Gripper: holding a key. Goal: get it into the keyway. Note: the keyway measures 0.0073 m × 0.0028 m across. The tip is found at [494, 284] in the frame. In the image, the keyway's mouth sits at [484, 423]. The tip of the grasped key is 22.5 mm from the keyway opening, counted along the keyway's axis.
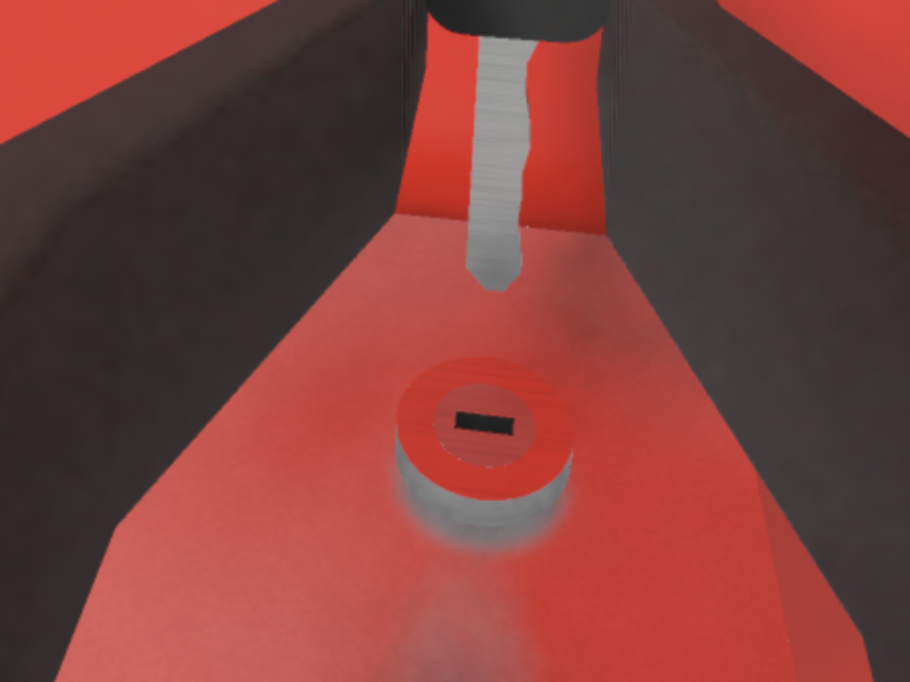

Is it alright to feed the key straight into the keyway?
Yes. It's lined up and straight, so guide it straight in.

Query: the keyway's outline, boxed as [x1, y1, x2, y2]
[454, 411, 514, 436]

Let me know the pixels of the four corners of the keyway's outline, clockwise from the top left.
[456, 411], [514, 418], [513, 436], [454, 428]

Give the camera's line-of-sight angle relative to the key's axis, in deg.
48.7

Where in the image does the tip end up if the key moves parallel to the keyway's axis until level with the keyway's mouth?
[484, 423]
